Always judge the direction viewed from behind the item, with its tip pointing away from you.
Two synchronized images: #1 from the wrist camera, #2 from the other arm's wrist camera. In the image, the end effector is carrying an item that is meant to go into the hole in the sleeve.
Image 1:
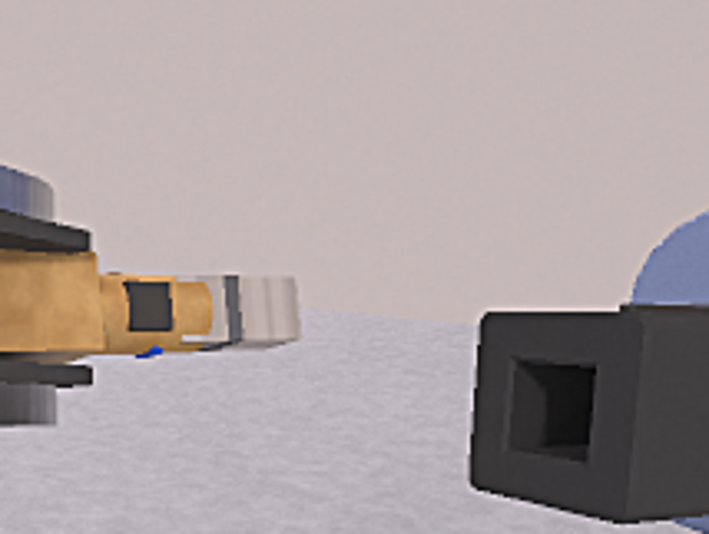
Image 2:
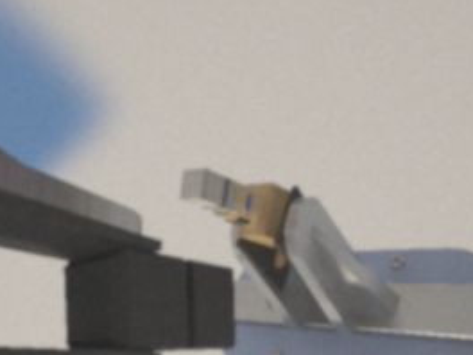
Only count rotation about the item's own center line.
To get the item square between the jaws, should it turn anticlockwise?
no
